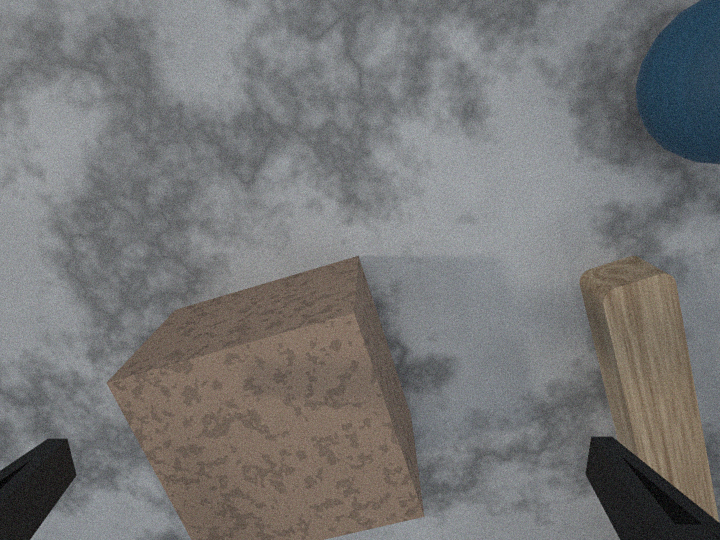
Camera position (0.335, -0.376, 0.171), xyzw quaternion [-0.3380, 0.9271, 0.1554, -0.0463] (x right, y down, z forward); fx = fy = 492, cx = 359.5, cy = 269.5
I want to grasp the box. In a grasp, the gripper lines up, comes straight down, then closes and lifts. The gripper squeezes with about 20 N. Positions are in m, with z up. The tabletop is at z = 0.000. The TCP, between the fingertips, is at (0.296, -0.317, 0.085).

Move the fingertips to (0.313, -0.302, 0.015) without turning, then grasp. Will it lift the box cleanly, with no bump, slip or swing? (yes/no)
yes

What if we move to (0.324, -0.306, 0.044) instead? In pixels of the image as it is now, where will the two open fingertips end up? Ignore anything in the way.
(52, 331) and (433, 328)

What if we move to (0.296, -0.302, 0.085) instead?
(38, 499) and (535, 499)
